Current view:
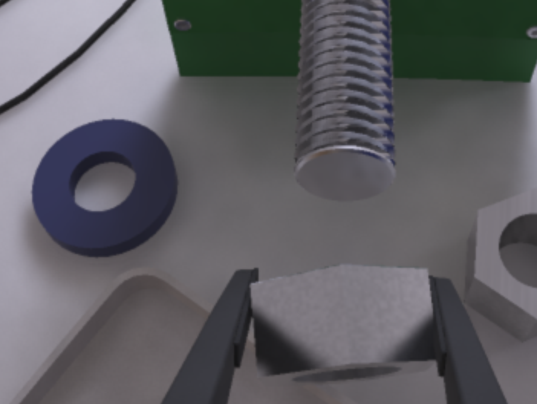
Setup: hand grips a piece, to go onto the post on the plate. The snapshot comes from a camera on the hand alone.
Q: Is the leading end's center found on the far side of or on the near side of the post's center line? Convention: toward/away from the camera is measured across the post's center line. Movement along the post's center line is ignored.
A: far side

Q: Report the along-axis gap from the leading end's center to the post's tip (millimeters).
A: 21.8

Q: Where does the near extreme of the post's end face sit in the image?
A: [345, 152]

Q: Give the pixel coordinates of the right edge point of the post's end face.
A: [392, 178]

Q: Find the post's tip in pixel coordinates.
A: [345, 178]

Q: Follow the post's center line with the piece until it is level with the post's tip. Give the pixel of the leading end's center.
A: [338, 202]

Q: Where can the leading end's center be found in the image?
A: [338, 286]

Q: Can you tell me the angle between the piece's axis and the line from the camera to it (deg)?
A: 78

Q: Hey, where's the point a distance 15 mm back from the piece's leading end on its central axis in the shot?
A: [344, 351]

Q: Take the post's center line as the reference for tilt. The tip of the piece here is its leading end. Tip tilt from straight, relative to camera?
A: 11° toward the camera.

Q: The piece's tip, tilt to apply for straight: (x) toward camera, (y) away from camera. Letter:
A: y

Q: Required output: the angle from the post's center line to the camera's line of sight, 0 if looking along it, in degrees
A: 59
